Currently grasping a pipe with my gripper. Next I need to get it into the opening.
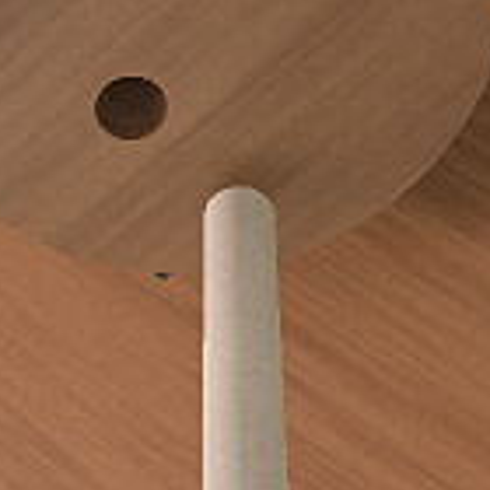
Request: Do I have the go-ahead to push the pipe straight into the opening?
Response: Not yet. Tilt the pipe's tail end 5 degrees right, pivoting on its tip. Shift the pipe 9.1 mm left and 11.7 mm toward the camera. Then push it straight in.
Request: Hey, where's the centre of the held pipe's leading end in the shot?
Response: [239, 216]
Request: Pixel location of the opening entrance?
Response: [131, 108]
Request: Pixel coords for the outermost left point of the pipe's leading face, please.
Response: [205, 219]
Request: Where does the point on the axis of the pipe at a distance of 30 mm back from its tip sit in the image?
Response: [243, 403]
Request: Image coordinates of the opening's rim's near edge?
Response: [126, 76]
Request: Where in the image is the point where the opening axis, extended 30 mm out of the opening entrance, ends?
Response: [147, 278]
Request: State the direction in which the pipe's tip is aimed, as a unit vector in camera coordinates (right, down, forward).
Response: [0.04, -0.49, 0.87]
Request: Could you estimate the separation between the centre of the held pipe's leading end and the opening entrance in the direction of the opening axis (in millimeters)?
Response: 4.0 mm
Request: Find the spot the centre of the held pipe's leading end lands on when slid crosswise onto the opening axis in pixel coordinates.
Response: [133, 128]
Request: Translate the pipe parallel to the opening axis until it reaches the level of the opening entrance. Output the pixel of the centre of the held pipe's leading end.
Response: [235, 195]
